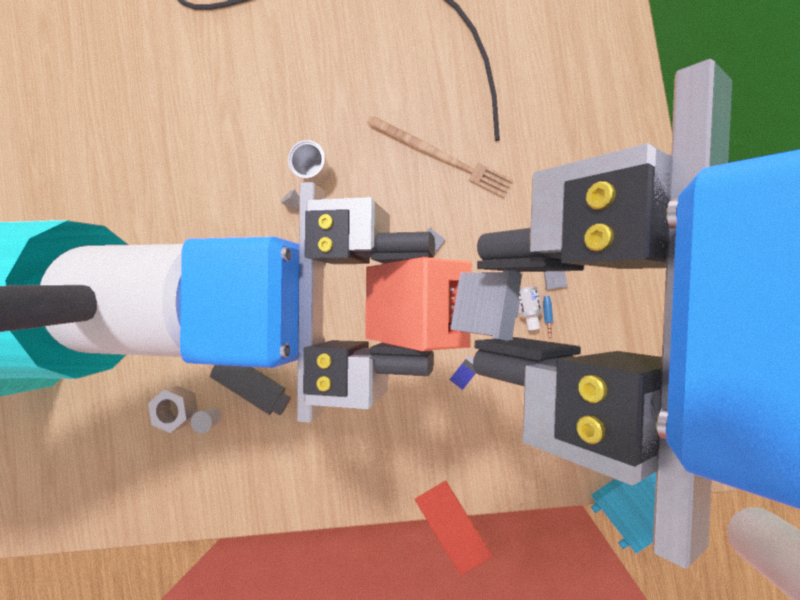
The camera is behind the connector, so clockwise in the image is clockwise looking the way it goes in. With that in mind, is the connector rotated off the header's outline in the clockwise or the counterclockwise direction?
It's rotated off in the clockwise direction.
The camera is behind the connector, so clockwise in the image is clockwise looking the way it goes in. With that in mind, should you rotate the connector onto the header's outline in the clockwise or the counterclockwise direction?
Rotate it in the counterclockwise direction.
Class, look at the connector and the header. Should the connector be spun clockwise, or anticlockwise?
anticlockwise
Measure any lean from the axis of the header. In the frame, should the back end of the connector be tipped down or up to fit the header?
up
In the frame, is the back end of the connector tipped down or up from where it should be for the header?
down
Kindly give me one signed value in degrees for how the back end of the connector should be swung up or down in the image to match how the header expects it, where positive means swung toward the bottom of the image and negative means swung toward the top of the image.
-2°
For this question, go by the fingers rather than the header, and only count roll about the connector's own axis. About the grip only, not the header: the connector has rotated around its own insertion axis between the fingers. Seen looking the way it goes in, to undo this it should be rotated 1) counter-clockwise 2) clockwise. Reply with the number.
1
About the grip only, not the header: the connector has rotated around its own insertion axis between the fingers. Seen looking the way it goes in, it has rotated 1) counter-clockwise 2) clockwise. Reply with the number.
2
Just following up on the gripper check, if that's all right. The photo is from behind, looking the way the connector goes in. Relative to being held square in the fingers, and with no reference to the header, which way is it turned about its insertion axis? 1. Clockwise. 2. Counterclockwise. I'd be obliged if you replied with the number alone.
1
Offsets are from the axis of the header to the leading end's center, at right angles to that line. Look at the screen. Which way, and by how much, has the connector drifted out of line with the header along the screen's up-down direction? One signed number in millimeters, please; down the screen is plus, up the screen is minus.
-1.5 mm
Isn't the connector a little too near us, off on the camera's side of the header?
Yes
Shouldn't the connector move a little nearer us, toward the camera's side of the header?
No
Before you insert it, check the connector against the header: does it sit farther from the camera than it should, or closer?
Closer
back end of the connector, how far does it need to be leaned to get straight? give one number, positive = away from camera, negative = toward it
-6°
